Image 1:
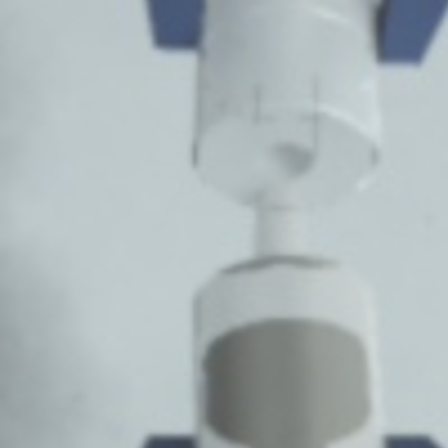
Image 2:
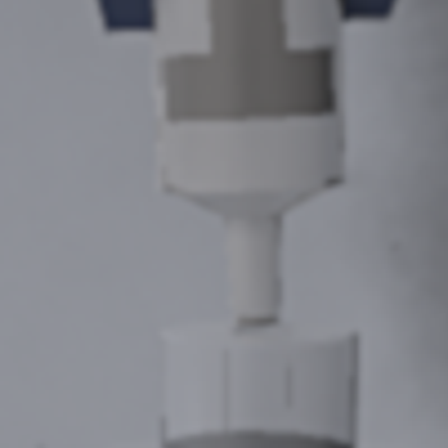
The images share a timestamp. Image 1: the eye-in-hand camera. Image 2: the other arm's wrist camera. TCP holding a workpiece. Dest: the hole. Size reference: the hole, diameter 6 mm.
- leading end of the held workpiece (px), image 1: [276, 196]
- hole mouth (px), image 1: [284, 161]
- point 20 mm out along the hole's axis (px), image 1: [282, 337]
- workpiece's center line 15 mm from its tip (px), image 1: [282, 320]
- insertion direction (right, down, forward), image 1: [0.04, -0.91, 0.42]
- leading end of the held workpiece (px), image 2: [256, 321]
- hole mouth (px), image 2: [259, 330]
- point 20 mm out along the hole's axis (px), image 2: [262, 114]
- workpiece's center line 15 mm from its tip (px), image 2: [251, 166]
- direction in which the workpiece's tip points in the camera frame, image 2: [0.05, 0.97, 0.22]
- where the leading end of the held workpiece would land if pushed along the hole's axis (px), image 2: [256, 324]
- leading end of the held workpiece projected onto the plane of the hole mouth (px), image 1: [276, 194]
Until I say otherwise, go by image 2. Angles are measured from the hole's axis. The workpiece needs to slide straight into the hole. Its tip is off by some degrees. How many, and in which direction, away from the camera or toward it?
3 degrees, away from the camera.
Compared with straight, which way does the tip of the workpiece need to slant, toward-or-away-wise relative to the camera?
Toward the camera
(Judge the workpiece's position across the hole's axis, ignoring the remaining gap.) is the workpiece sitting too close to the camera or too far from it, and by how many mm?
too far from the camera, 5.9 mm
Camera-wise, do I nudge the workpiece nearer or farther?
nearer
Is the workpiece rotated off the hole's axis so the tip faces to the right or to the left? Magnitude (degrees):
3° right
